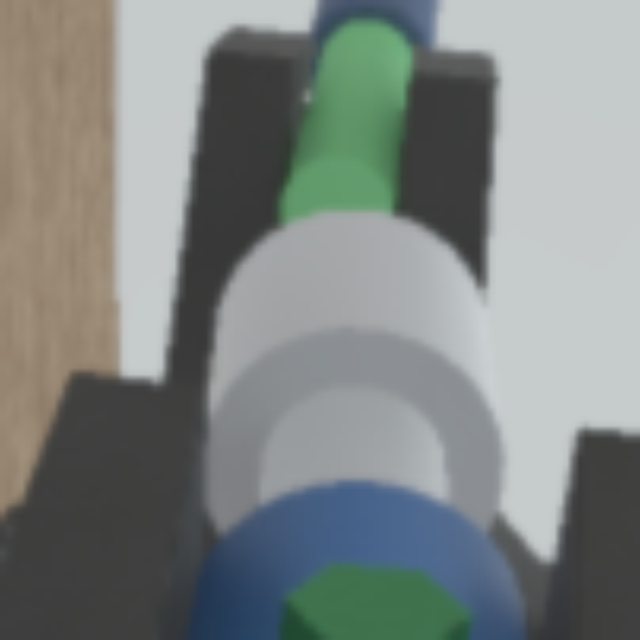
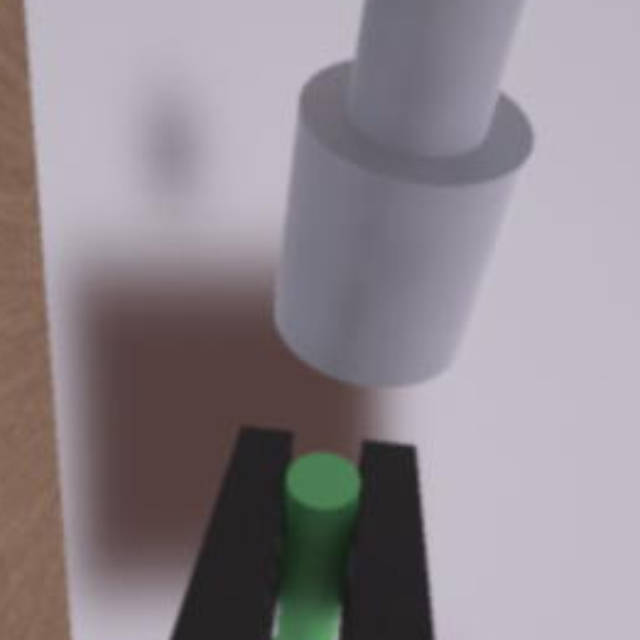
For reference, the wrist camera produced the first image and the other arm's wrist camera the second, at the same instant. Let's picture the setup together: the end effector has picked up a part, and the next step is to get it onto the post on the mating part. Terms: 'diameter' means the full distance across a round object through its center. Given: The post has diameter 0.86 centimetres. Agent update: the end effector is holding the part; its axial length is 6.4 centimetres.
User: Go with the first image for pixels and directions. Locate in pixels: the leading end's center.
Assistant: (351, 337)
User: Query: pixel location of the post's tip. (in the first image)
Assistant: (337, 210)
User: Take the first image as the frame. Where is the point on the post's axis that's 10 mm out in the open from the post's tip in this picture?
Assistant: (328, 254)
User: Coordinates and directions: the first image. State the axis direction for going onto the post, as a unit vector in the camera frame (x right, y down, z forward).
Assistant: [0.05, -0.45, 0.89]
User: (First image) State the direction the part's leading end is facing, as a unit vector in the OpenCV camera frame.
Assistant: [-0.01, -0.47, 0.88]
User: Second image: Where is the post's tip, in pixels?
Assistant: (323, 480)
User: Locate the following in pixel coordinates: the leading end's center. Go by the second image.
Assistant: (369, 320)
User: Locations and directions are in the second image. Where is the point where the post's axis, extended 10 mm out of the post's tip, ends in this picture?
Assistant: (330, 419)
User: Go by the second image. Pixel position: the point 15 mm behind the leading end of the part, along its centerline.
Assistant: (402, 179)
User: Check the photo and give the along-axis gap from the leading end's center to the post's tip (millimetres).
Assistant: 24.4 mm
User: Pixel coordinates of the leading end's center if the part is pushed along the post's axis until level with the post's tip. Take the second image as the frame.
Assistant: (345, 486)
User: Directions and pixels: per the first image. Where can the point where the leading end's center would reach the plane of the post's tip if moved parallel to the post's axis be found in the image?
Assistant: (370, 222)
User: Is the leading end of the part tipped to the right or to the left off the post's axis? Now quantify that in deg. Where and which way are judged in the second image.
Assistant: Left, 4°
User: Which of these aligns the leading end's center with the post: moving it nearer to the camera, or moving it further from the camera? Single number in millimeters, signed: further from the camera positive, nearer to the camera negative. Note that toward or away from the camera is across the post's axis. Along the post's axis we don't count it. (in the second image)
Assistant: 0.5
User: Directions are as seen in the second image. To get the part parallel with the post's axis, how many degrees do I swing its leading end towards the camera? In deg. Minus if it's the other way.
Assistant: 1
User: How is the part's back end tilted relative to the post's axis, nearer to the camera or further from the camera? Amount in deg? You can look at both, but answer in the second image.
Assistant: Nearer, 1°
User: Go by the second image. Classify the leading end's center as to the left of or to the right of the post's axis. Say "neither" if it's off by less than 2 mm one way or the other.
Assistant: Right
